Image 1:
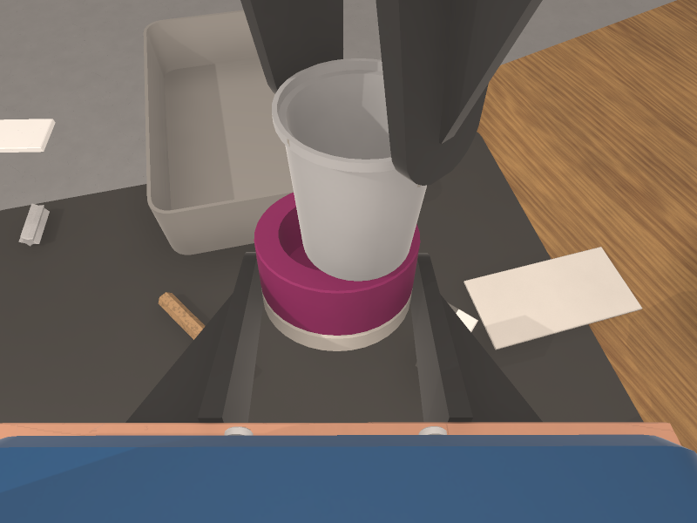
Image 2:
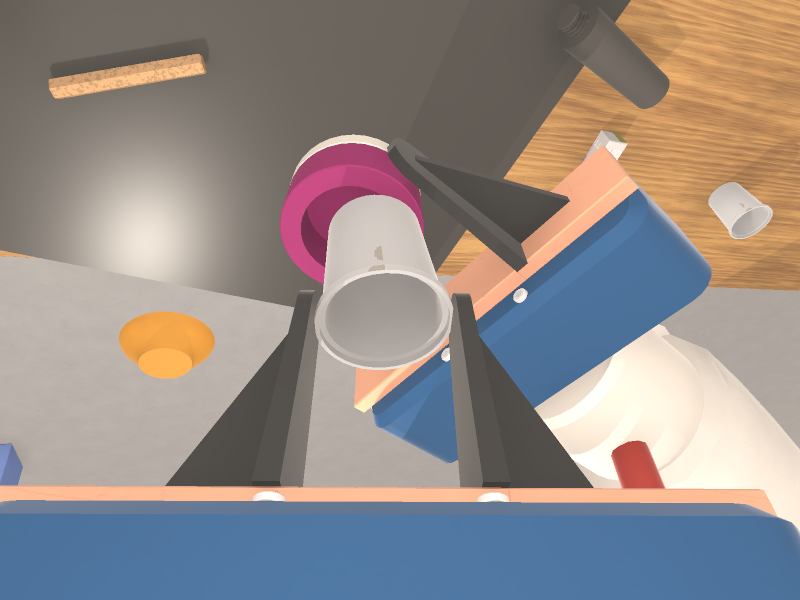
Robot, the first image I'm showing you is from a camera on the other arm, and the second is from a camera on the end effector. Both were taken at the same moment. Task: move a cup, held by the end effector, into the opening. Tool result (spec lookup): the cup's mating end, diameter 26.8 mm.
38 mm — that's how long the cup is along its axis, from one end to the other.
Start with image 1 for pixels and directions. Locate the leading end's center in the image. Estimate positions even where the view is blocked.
x=356, y=237

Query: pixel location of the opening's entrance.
x=337, y=230

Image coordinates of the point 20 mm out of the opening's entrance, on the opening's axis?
x=338, y=164

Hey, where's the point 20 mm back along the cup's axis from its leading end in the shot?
x=359, y=176

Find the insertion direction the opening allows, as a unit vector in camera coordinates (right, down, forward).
[-0.02, 0.72, 0.69]

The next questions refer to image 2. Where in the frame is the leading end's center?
x=374, y=234

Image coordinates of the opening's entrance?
x=352, y=233

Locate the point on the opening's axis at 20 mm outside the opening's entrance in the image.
x=348, y=271

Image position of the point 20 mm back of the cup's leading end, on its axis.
x=379, y=278

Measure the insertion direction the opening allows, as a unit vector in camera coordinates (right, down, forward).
[-0.01, -0.61, 0.79]

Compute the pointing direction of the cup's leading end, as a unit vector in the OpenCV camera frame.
[-0.10, -0.67, 0.74]

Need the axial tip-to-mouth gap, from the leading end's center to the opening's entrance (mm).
2 mm

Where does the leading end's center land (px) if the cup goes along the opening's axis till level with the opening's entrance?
x=374, y=231

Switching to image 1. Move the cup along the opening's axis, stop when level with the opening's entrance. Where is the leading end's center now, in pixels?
x=356, y=243

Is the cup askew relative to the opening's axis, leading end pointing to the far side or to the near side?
Far side

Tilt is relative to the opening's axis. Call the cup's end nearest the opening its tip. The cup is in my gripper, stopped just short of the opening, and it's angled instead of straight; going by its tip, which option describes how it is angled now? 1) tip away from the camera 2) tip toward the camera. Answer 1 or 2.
1

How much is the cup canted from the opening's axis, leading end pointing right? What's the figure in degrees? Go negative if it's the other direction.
0.2

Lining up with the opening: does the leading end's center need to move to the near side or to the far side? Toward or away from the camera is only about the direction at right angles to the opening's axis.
Far side

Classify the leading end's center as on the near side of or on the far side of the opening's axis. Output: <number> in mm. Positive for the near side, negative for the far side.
5

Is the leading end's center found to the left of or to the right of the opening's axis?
Right

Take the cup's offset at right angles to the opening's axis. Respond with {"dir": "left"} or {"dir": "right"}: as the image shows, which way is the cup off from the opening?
{"dir": "right"}

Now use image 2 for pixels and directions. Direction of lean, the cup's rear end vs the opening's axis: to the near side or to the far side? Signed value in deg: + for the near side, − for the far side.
-4.3

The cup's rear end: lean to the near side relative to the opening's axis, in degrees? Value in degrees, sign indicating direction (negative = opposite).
-4.3
